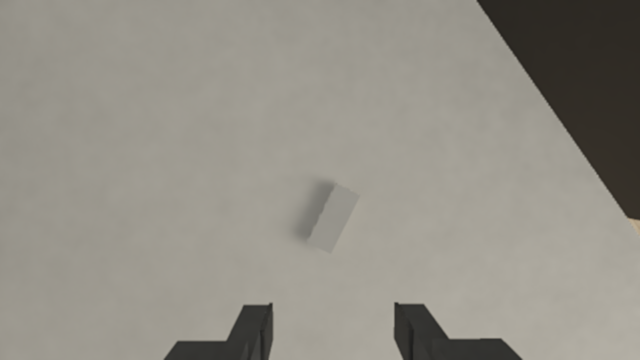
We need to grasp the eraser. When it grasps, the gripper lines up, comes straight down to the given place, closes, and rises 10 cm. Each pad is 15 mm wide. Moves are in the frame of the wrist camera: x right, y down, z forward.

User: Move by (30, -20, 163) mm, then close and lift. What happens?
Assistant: A finger hits the eraser on the way in.

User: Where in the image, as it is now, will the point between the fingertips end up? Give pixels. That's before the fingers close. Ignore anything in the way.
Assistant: (359, 217)

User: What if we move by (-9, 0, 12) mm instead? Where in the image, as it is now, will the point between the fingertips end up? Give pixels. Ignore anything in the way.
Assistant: (312, 307)

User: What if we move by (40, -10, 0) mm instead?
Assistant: (436, 294)

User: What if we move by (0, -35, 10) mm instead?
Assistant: (332, 225)

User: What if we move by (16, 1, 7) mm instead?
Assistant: (372, 313)

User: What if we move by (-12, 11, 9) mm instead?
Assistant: (304, 338)

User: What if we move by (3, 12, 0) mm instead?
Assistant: (340, 352)

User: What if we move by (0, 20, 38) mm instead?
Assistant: (330, 326)
